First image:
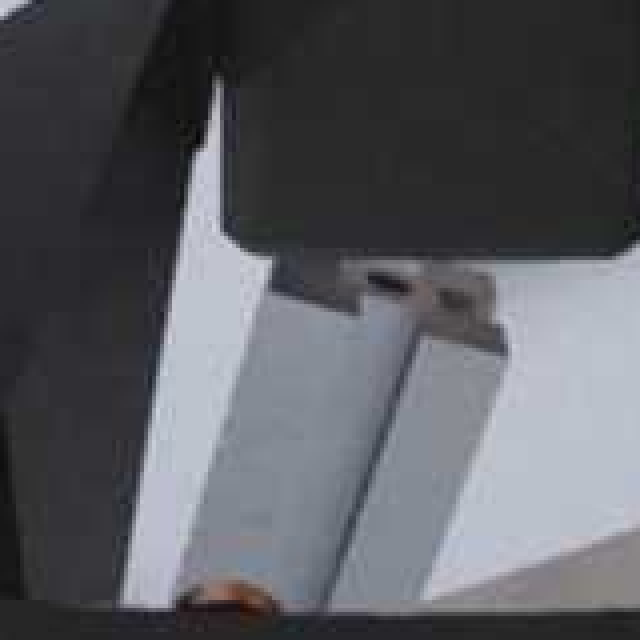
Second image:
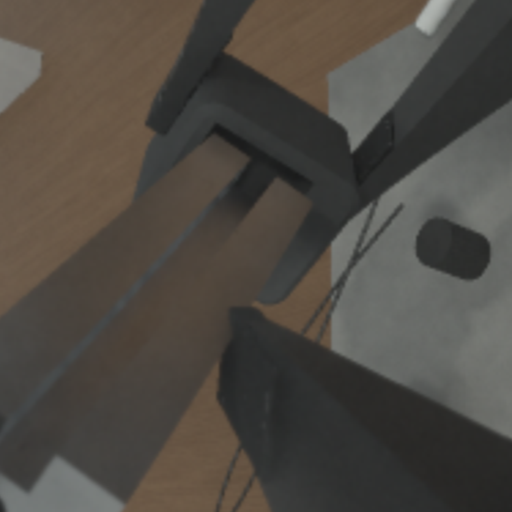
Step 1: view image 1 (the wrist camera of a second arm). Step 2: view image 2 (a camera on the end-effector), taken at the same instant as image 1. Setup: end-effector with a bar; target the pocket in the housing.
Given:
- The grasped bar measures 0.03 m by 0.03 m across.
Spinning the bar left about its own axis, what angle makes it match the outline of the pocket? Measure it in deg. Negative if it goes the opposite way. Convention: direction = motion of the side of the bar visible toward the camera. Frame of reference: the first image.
-2.1
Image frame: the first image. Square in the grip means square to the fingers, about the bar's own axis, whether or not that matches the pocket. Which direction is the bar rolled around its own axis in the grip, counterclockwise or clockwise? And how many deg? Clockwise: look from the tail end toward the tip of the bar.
Clockwise, 25.7 degrees
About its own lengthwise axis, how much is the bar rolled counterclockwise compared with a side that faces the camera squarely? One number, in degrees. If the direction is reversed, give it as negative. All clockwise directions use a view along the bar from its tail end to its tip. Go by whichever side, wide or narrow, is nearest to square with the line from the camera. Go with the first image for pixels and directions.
-6.4
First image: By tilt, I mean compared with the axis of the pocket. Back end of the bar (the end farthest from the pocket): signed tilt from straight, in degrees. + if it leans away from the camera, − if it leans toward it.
-2.0°
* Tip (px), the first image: (389, 283)
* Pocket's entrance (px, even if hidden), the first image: (391, 212)
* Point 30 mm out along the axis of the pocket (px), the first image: (384, 423)
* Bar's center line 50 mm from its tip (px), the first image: (285, 597)
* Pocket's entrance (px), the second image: (234, 196)
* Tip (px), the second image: (232, 213)
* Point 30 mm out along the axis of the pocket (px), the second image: (229, 253)
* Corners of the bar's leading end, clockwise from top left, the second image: (213, 133), (313, 202), (250, 291), (155, 225)
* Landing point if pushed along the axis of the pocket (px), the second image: (234, 197)
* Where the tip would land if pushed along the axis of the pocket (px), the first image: (391, 212)
